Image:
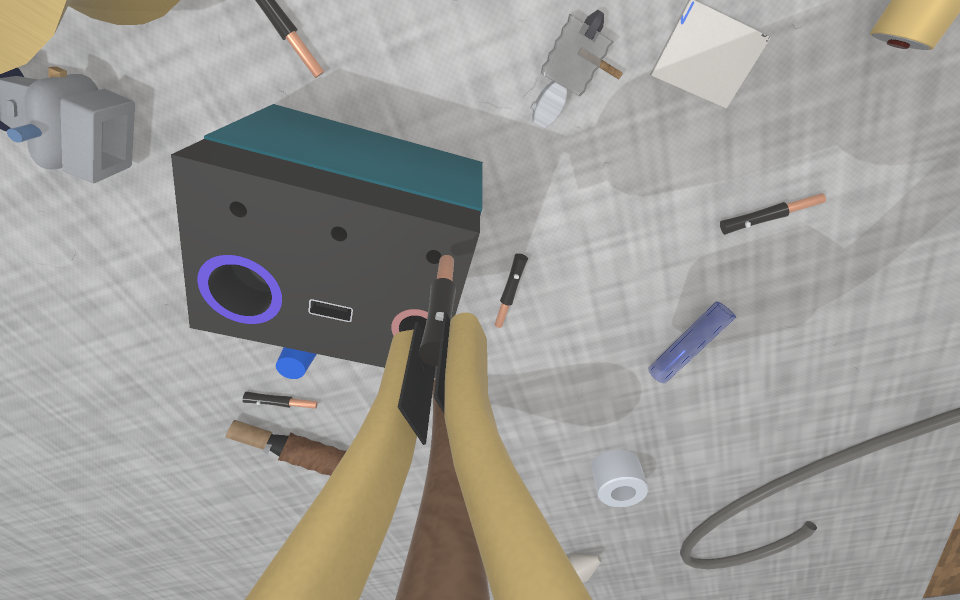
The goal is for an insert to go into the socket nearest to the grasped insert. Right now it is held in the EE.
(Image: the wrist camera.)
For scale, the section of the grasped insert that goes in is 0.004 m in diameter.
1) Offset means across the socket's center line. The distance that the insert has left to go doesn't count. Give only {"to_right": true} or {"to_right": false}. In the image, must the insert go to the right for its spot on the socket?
{"to_right": false}

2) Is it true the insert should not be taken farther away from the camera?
No

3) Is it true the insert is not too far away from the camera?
Yes
